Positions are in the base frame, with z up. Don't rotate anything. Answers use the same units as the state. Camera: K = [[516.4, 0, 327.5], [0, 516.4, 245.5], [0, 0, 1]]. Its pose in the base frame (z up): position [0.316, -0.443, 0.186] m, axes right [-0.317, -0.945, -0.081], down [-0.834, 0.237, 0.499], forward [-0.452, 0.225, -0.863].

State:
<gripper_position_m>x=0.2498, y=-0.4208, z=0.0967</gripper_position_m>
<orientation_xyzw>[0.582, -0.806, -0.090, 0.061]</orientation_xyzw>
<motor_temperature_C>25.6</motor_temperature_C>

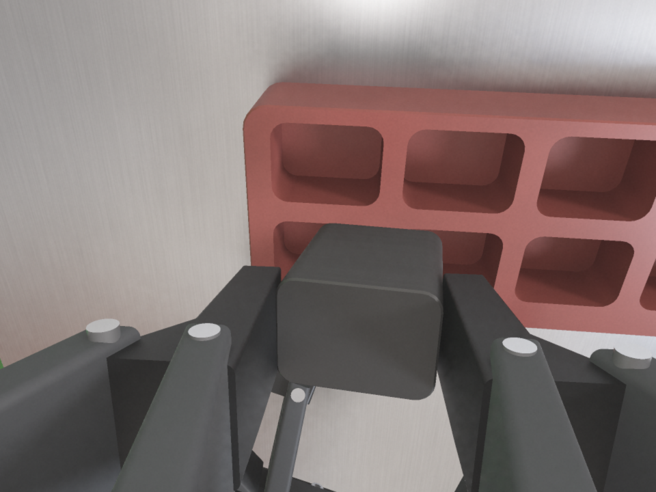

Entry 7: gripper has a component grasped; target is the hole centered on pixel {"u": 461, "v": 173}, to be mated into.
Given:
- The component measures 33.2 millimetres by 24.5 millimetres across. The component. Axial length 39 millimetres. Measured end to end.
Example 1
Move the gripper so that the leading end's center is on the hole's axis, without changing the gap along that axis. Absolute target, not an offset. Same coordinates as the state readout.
x=0.2548, y=-0.4498, z=0.0967

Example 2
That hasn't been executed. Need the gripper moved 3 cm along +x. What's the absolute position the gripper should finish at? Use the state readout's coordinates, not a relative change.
x=0.2798, y=-0.4208, z=0.0967
